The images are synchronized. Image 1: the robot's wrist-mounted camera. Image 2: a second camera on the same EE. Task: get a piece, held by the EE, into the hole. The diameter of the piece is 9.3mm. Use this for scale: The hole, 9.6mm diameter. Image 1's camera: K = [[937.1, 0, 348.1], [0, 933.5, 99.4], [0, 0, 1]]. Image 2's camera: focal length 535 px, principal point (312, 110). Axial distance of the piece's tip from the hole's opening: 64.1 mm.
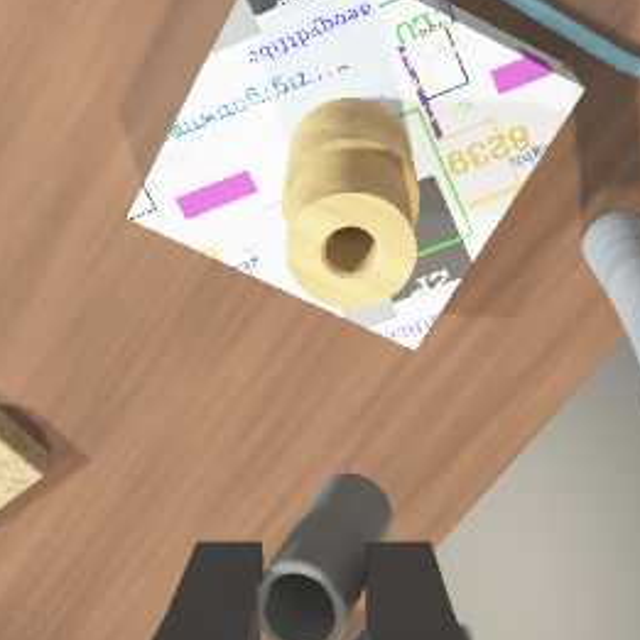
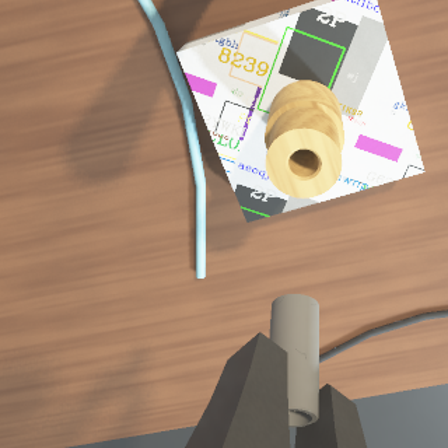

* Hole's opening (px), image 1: (351, 252)
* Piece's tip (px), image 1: (352, 512)
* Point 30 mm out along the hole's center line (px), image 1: (351, 348)
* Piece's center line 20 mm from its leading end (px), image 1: (299, 610)
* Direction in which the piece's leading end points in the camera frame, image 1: [0.26, -0.03, 0.97]
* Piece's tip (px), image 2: (295, 306)
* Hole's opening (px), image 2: (303, 164)
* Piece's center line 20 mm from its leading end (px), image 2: (291, 418)
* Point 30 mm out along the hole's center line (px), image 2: (301, 214)
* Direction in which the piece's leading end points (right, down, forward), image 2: [0.01, -0.67, 0.74]
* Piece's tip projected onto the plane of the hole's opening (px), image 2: (301, 166)
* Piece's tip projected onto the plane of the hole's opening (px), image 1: (351, 247)
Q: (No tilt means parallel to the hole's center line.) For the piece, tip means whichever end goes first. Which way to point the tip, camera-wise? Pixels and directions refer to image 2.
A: Away from the camera.
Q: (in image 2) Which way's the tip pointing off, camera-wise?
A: Toward the camera.
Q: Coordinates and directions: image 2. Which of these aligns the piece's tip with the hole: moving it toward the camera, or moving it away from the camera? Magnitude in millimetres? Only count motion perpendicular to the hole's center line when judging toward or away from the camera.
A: Toward, 1 mm
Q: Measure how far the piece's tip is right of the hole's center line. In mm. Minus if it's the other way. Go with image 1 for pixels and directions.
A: 0
